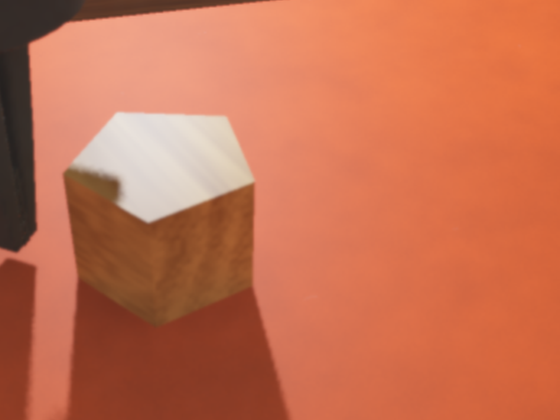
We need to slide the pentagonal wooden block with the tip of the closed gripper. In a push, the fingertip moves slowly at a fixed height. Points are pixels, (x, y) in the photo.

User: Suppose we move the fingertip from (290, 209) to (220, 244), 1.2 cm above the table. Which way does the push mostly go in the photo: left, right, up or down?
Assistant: left

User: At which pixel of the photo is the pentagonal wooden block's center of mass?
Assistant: (165, 212)

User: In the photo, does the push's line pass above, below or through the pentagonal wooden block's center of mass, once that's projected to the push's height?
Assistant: Below it

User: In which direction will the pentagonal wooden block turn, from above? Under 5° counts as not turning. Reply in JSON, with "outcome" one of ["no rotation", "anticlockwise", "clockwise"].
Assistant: {"outcome": "clockwise"}
